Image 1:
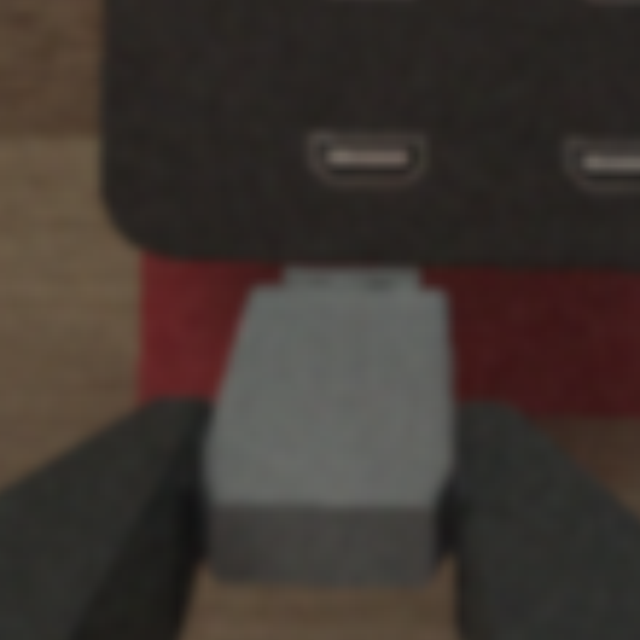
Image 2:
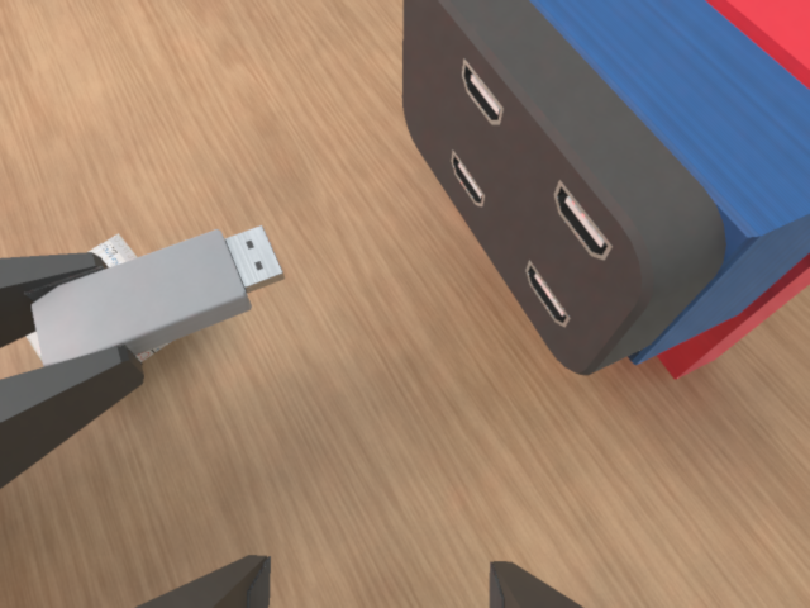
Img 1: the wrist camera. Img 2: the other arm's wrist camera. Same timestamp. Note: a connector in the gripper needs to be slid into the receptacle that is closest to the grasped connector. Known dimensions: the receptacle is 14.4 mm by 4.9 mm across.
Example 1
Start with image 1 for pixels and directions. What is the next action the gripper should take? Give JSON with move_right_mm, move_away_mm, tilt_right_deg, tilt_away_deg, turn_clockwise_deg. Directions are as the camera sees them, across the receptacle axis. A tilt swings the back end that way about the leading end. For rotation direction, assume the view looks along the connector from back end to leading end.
{"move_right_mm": 0.0, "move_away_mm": -0.1, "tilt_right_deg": 0, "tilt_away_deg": 0, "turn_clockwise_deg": 0}
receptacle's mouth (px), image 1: (368, 159)
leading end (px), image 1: (352, 290)
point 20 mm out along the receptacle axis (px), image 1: (362, 203)
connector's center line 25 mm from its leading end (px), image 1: (340, 393)
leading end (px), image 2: (274, 253)
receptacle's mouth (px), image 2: (467, 181)
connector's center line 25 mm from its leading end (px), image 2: (165, 294)
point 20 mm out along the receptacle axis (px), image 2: (393, 208)
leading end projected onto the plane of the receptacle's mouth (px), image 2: (467, 181)
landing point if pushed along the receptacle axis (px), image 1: (368, 160)
